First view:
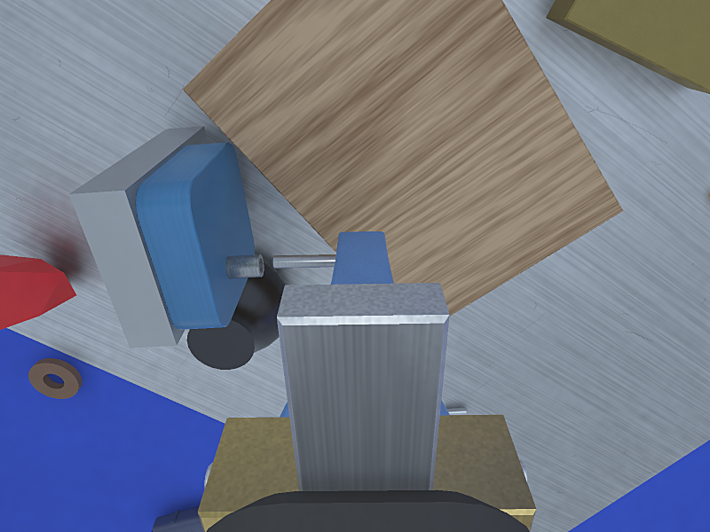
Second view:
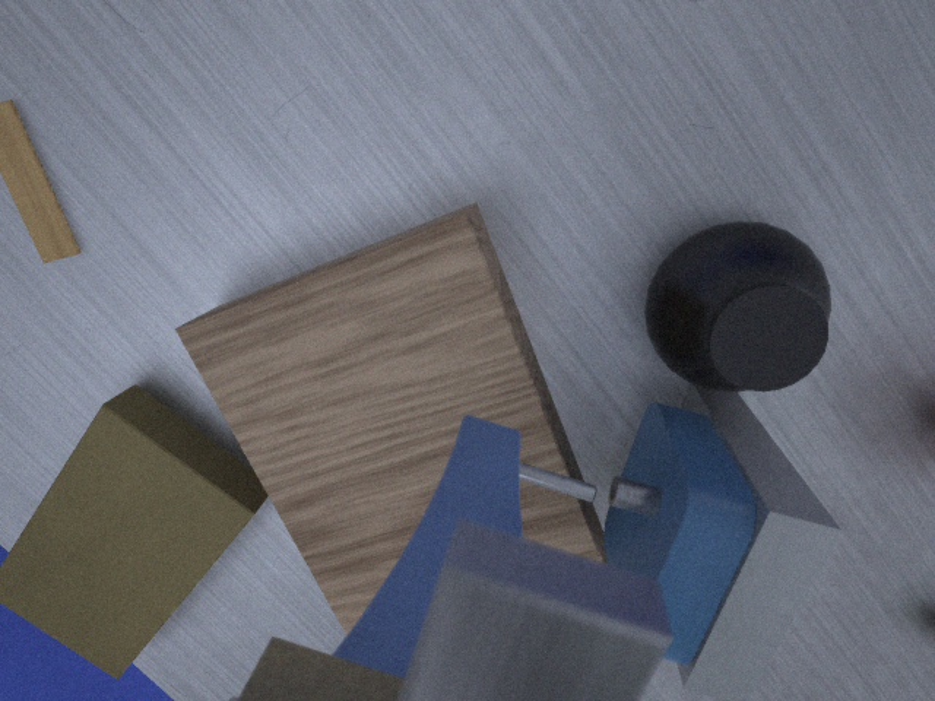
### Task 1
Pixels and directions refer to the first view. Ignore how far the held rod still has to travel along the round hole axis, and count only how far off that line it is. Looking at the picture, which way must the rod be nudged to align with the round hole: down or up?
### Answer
Down
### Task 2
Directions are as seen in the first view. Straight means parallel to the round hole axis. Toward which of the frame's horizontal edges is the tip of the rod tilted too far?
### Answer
Toward the top edge
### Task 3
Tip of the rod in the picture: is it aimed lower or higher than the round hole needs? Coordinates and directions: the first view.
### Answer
higher
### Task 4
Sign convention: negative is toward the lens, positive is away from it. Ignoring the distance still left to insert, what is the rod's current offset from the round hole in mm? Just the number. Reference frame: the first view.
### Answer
-2
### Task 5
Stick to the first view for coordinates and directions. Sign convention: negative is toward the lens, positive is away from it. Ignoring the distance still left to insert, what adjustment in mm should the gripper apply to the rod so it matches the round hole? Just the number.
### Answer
2
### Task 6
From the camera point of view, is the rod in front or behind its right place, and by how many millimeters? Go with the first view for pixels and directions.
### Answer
In front, 2 mm
